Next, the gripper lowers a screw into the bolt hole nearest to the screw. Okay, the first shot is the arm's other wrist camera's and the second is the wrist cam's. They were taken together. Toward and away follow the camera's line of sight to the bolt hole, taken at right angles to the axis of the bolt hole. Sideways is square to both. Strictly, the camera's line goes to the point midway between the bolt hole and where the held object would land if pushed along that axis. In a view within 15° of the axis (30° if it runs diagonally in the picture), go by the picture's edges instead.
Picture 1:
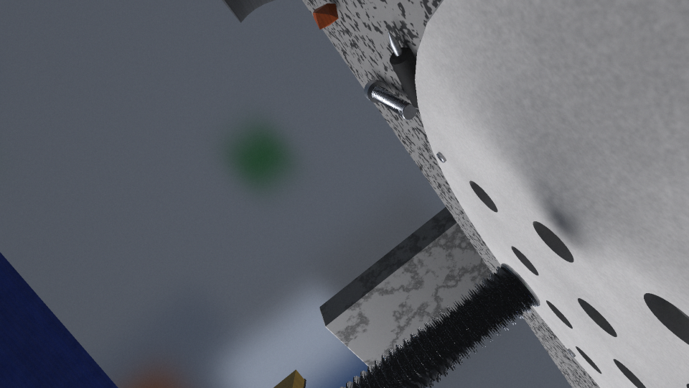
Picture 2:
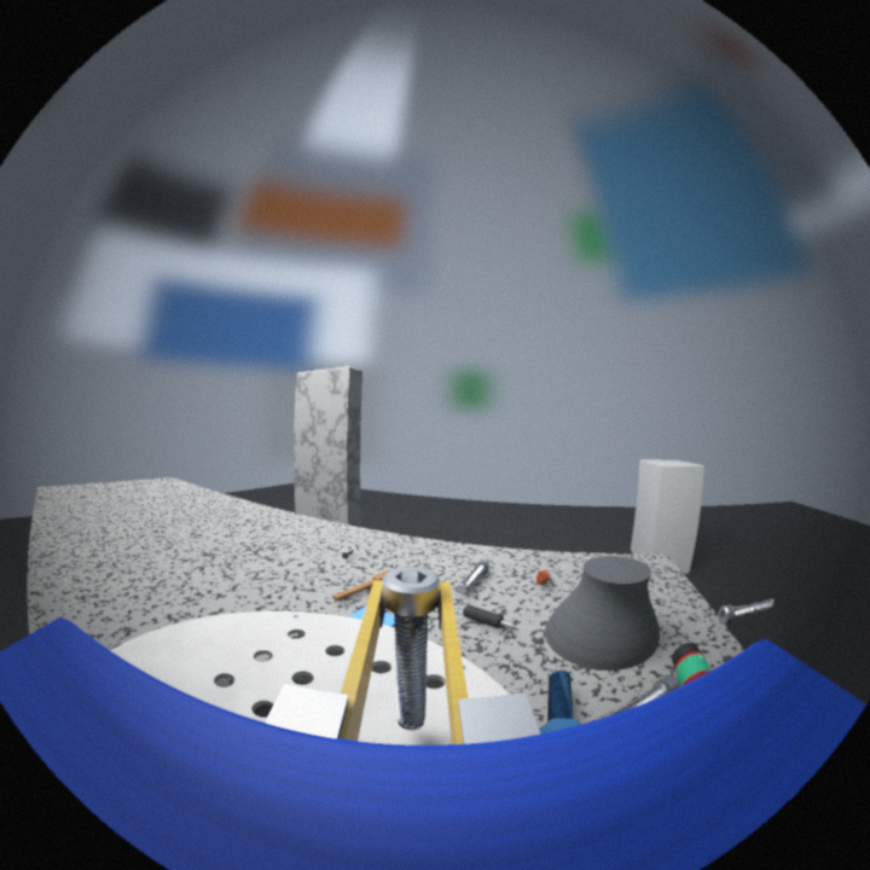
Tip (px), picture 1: (521, 282)
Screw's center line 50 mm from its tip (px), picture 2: (411, 631)
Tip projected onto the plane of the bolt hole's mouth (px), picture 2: (412, 733)
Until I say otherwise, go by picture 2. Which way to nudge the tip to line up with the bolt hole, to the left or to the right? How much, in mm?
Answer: Left, 0.4 mm
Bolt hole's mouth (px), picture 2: (411, 720)
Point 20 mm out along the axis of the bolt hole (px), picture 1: (487, 292)
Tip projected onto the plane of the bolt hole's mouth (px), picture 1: (569, 245)
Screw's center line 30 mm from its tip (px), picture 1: (415, 363)
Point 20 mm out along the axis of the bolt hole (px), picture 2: (410, 694)
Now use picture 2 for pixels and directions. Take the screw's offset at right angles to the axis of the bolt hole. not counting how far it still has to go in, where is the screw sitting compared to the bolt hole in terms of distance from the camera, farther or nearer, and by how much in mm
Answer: nearer, 8.5 mm
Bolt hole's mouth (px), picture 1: (552, 241)
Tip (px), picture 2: (411, 717)
